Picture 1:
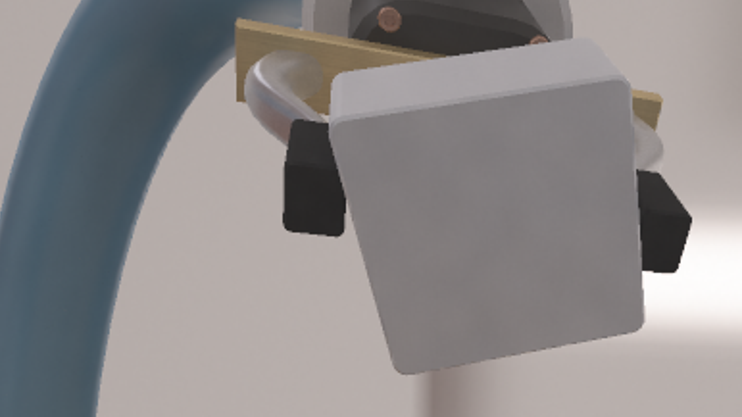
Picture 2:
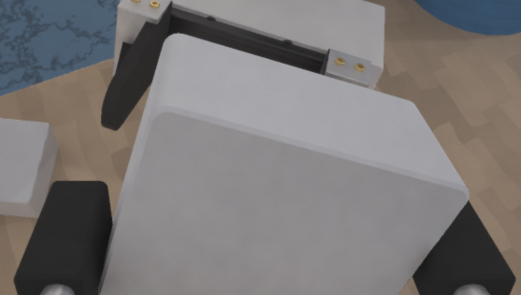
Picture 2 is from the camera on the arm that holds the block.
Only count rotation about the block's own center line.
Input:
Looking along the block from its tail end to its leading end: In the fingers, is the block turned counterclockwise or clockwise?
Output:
Clockwise
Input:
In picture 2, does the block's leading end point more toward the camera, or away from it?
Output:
Away
